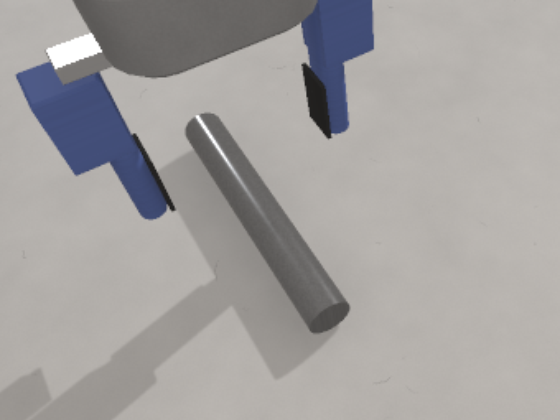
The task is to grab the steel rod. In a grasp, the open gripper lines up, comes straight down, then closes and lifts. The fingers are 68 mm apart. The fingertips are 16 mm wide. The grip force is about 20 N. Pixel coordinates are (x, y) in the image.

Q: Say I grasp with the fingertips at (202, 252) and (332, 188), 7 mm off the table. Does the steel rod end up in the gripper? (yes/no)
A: yes
